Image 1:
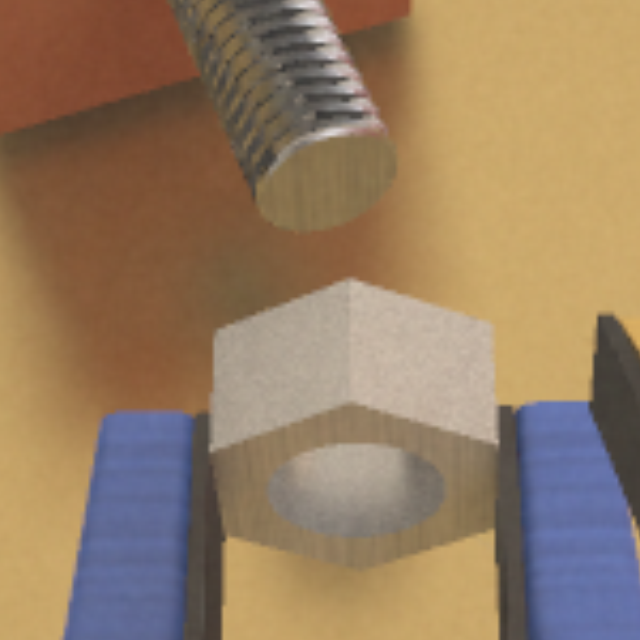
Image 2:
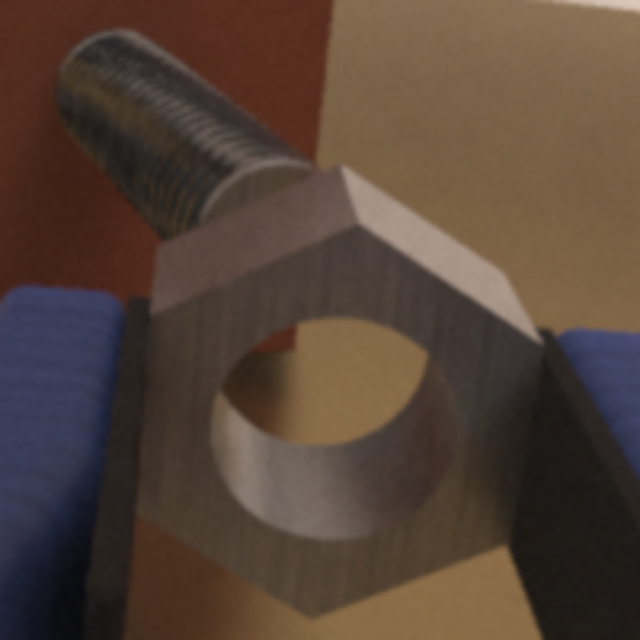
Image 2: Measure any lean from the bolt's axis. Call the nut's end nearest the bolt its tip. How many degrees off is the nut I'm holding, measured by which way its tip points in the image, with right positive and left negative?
19°
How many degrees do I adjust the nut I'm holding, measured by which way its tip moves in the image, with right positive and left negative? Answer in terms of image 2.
-19°
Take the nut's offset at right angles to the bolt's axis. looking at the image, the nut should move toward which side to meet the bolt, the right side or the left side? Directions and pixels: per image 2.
the right side
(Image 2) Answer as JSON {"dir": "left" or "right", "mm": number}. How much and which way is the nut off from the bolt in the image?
{"dir": "left", "mm": 5.3}
